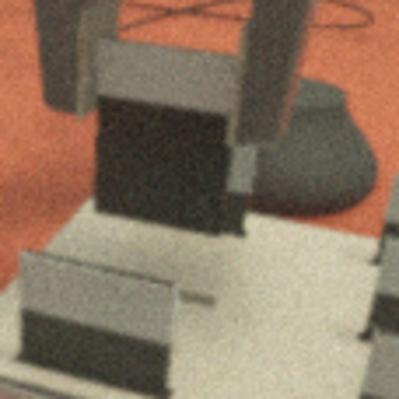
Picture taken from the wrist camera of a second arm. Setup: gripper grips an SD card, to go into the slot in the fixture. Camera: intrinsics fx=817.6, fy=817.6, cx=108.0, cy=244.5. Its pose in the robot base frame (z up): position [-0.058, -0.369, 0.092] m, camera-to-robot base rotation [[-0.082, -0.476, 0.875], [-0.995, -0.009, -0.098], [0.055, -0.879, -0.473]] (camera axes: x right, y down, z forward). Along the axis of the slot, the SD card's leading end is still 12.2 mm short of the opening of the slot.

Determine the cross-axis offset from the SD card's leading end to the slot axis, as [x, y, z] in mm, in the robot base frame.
[-1.7, 0.9, 0.0]
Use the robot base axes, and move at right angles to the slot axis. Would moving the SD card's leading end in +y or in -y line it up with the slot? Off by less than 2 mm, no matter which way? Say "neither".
neither
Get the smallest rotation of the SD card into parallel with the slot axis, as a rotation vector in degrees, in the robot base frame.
[0, 0, 0]
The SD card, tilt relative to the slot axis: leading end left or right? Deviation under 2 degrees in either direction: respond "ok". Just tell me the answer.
ok
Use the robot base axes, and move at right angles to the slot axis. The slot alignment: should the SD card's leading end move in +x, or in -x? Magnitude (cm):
0.2 cm -x
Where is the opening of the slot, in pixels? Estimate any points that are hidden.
(147, 287)
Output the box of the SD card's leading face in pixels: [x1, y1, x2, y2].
[92, 209, 223, 239]
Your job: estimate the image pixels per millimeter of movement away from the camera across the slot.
2.8
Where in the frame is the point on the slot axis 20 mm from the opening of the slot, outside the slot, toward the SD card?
(156, 188)
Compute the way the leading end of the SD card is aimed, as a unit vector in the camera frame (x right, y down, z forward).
[-0.05, 0.88, 0.47]
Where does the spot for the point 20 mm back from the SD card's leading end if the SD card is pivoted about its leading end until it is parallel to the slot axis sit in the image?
(166, 117)
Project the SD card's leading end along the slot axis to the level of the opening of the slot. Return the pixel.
(151, 282)
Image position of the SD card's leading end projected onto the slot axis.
(153, 228)
